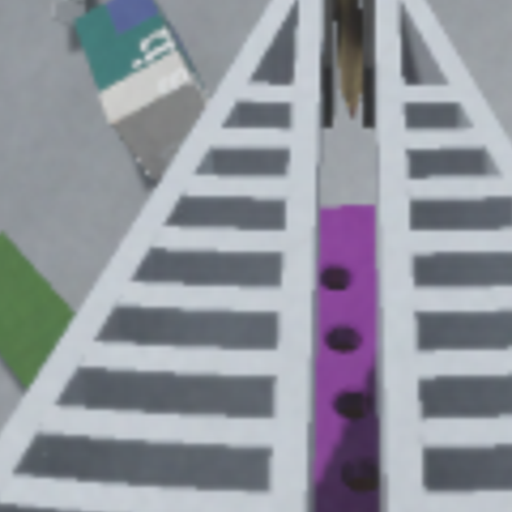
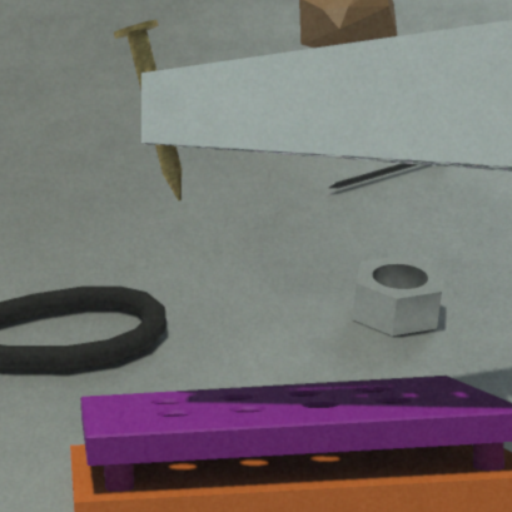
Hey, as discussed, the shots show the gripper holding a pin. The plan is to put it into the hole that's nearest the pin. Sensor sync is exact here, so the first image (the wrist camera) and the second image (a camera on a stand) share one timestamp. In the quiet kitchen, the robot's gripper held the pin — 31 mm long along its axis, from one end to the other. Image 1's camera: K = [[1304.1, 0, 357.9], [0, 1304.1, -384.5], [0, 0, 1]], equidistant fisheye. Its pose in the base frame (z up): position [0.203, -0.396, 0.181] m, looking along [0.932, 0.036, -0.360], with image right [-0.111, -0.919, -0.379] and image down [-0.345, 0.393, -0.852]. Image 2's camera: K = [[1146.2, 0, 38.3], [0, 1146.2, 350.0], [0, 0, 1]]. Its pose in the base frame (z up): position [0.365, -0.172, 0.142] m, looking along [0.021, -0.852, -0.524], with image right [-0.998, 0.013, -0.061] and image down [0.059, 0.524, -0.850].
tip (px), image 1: [352, 117]
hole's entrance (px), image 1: [336, 276]
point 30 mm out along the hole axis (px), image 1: [342, 146]
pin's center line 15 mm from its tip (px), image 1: [349, 25]
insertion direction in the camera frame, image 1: [-0.04, 0.94, 0.34]
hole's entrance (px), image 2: [175, 413]
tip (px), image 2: [179, 200]
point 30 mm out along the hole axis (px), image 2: [167, 248]
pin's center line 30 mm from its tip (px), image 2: [137, 34]
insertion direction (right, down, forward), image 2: [0.06, 0.99, 0.12]
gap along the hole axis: 38.3 mm
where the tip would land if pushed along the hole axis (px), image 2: [189, 411]
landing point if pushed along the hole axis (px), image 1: [343, 288]

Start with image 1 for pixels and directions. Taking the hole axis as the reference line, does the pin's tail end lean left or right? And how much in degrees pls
left, 4.5°

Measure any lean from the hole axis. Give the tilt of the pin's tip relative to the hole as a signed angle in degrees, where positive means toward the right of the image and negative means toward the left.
+4.5°

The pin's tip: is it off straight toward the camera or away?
Toward, by 11.5°.

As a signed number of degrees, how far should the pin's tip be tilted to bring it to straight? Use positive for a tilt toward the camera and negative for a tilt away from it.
-11.5°

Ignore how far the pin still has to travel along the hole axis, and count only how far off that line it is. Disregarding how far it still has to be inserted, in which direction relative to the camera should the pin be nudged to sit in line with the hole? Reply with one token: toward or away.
away

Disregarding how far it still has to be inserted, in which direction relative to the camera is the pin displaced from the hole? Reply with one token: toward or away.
toward
